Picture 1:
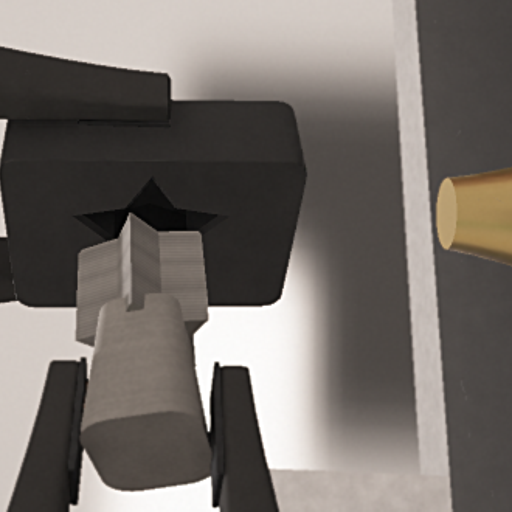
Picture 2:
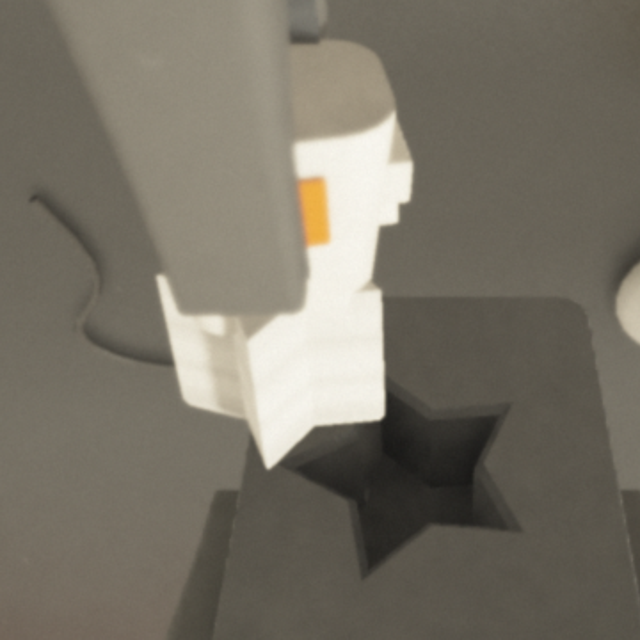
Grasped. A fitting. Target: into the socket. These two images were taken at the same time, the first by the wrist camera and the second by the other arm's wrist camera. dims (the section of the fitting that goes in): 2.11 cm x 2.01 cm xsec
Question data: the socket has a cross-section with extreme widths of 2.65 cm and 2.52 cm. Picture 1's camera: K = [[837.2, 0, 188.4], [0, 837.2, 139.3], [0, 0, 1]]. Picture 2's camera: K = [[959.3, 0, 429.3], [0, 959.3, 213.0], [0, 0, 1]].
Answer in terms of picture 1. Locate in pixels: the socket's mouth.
(151, 233)

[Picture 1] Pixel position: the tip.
(143, 252)

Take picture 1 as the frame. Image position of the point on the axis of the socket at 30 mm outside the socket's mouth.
(152, 366)

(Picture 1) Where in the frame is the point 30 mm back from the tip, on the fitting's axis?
(148, 412)

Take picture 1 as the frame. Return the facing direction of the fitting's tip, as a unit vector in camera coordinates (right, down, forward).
[-0.07, -0.68, 0.73]

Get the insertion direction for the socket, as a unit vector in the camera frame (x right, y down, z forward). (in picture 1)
[-0.04, -0.68, 0.74]

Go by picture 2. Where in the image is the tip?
(290, 388)

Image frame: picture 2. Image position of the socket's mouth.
(410, 463)

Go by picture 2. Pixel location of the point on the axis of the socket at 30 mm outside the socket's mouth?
(406, 277)

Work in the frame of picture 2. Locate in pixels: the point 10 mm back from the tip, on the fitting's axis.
(283, 321)

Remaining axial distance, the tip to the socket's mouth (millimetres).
15 mm

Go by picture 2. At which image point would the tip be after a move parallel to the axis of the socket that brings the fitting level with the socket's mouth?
(302, 475)

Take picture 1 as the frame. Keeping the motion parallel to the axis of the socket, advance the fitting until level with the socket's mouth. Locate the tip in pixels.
(143, 188)

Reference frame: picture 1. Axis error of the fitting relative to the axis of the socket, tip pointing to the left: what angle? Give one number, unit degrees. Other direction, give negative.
1

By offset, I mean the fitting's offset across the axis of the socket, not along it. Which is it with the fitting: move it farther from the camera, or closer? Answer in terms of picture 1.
Move it farther from the camera, 13 mm.

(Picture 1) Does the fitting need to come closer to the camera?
No.

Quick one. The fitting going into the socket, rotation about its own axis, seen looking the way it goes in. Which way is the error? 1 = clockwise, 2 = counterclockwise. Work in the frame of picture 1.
2

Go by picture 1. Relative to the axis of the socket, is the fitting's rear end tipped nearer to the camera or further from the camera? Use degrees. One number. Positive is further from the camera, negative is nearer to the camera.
1
